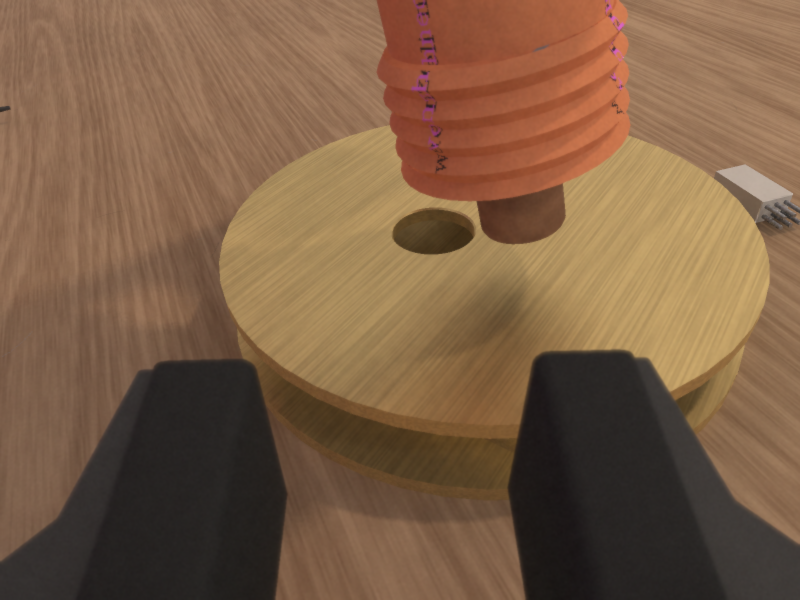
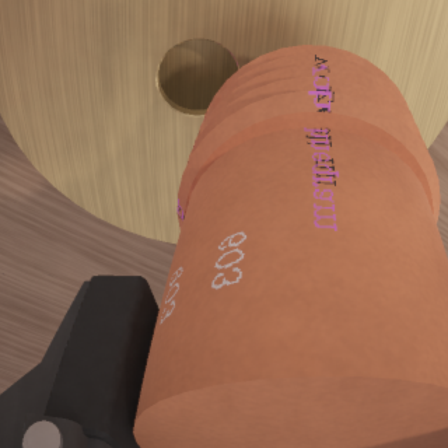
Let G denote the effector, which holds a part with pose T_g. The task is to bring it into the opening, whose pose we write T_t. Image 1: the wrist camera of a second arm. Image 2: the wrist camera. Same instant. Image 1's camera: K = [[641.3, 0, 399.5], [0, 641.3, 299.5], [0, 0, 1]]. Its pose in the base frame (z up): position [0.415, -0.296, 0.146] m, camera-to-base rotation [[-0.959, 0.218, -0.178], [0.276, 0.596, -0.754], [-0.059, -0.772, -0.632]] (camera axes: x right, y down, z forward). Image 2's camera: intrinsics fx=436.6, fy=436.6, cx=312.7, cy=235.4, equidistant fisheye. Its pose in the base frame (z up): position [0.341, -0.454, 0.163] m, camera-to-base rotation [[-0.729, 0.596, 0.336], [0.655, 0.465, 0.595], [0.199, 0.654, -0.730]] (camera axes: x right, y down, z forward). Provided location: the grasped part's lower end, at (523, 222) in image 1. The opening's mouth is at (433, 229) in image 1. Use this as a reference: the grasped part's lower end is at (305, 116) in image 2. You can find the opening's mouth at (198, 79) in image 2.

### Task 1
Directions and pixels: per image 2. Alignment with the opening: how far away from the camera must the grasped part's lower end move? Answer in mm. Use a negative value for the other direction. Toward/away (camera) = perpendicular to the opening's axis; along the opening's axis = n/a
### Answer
-10.6
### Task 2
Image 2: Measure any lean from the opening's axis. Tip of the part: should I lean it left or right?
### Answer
Left.
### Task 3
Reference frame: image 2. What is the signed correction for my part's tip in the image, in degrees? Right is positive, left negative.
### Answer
-10°
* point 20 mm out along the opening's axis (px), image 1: (431, 159)
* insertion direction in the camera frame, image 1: [0.06, 0.77, 0.63]
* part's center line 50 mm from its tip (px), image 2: (309, 267)
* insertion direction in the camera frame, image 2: [-0.20, -0.65, 0.73]
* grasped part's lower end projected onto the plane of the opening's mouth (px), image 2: (297, 95)
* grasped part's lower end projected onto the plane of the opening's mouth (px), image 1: (519, 268)
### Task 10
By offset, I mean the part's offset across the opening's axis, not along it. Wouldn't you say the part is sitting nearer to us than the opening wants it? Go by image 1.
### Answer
Yes
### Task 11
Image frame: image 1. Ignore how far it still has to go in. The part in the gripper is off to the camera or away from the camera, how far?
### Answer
To the camera, 16.3 mm.
